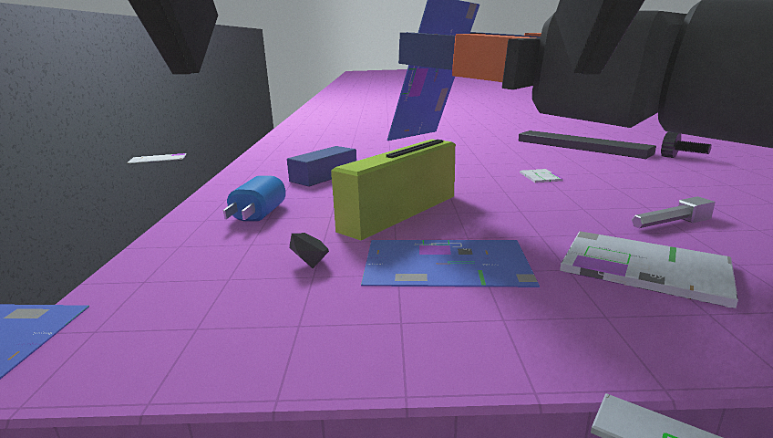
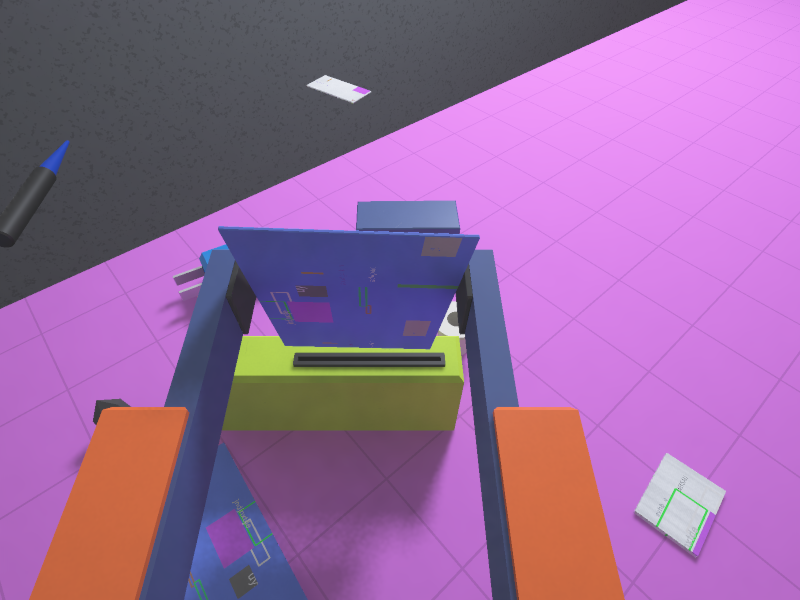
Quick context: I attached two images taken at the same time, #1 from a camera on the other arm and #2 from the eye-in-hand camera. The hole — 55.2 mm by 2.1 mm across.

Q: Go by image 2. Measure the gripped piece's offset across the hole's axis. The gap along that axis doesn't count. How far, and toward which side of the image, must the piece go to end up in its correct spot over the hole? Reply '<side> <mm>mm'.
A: right 4mm
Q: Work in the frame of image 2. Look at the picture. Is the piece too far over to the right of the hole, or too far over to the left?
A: left
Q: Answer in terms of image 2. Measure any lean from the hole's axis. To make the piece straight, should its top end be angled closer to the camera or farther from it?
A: It should be angled farther from the camera.
